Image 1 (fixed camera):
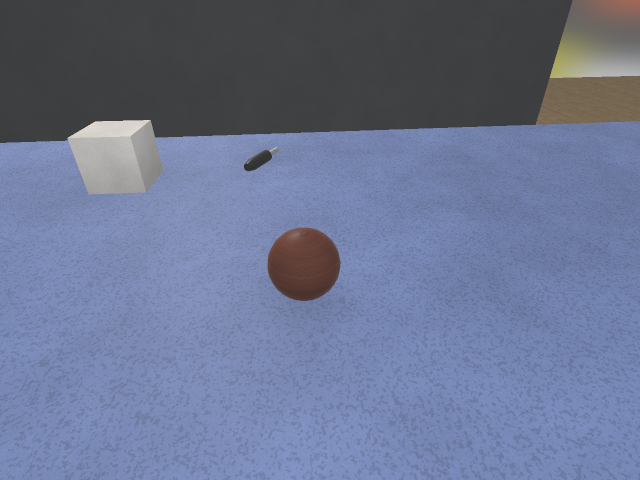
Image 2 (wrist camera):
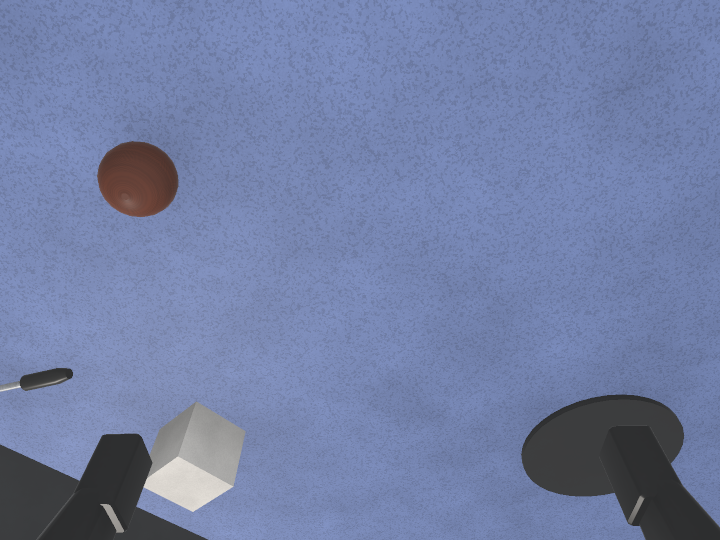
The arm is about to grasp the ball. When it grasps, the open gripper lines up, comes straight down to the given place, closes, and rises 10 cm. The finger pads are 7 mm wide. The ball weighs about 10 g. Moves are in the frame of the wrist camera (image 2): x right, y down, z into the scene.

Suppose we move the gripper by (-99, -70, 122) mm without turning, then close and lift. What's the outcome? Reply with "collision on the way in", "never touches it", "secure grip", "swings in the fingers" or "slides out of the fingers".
secure grip

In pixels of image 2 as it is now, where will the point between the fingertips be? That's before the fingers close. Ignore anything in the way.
(140, 191)

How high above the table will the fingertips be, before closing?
15 mm

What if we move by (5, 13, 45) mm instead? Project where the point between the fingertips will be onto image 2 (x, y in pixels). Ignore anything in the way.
(386, 437)

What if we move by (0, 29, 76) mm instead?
(367, 455)
